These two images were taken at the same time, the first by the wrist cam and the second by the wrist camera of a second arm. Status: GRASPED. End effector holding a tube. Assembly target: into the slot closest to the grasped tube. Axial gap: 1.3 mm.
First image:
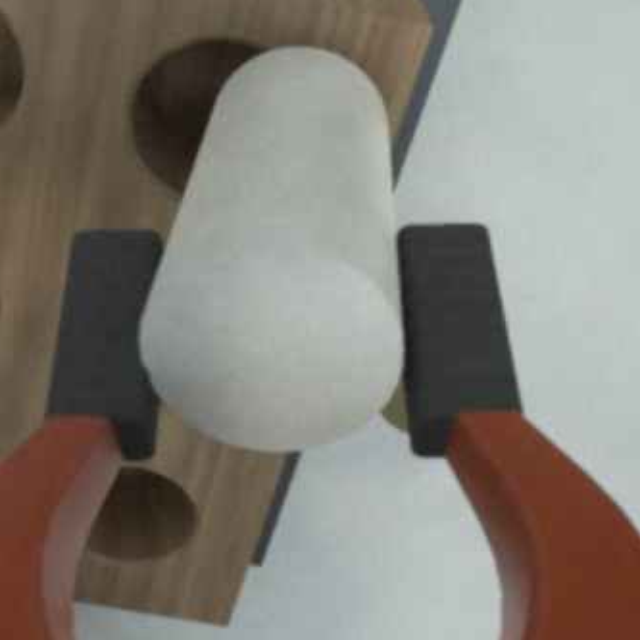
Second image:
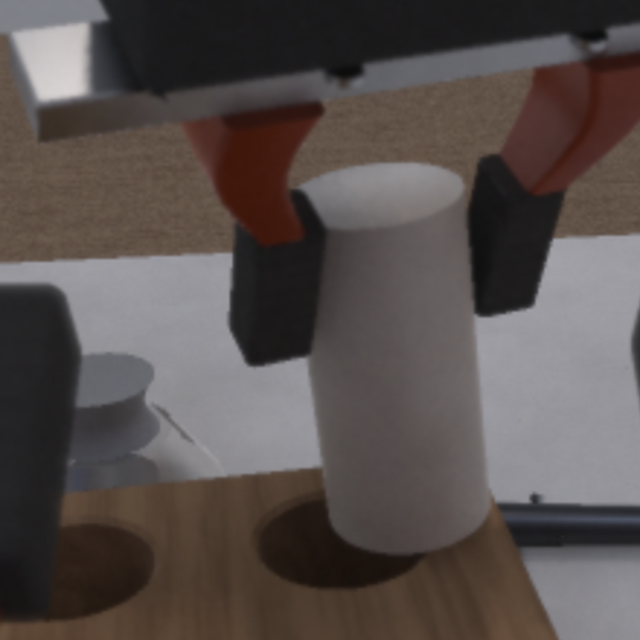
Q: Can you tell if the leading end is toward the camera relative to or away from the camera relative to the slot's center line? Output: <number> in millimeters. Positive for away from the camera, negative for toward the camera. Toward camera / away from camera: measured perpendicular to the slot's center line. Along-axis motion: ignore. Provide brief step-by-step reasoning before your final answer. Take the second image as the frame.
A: The second image: leading end at (409, 510), slot at (341, 536)
The first image: leading end at (299, 129), slot at (218, 128)
Let g be the gap along the axis, d the offset away from the second image's camera, and s the offset to the right in the second image
s ≈ 11.5 mm
In the second image it looks 3.7 mm out along the axis: 0.84 g + 0.55 d - 0.02 s = 3.7
In the first image it looks -1.4 mm out along the axis: 0.4 g - 0.89 d + 0.23 s = -1.4
Solving: g = 1.3 mm, d = 5.1 mm
=> 5.1
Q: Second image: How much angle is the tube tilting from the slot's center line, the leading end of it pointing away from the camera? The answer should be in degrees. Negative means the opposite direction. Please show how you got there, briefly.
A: Leading end at (409, 510)
50 mm back along its center line: (378, 237)
If it were straight, that would be at (403, 232)
The difference has a component of 3.3 px toward the camera
At about 2.32 px/mm, that's 3.3 / 2.32 = 1.4 mm
Its rear end leans asin(1.4 / 50) = 2° that way, so its leading end points away from the camera
=> 2
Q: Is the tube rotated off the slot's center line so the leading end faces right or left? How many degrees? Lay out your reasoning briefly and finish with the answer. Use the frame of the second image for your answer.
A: Leading end at (409, 510)
50 mm back along its center line: (378, 237)
If it were straight, that would be at (403, 232)
The difference has a component of 25.1 px left
At about 6.55 px/mm, that's 25.1 / 6.55 = 3.8 mm
Its rear end leans asin(3.8 / 50) = 4° that way, so its leading end points right
=> Right, 4°
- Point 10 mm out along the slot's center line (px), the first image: (215, 156)
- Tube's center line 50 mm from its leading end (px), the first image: (274, 313)
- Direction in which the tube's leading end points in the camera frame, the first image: [0.10, -0.52, 0.85]
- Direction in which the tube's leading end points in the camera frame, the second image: [0.13, 0.89, 0.43]
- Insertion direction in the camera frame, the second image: [0.05, 0.91, 0.41]
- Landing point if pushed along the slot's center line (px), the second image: (409, 517)
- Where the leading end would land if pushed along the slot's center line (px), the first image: (299, 126)
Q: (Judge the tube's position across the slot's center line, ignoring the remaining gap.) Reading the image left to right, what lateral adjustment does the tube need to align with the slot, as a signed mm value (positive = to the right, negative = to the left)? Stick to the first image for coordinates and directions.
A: -12.6 mm
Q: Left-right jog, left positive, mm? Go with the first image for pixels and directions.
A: 12.6 mm
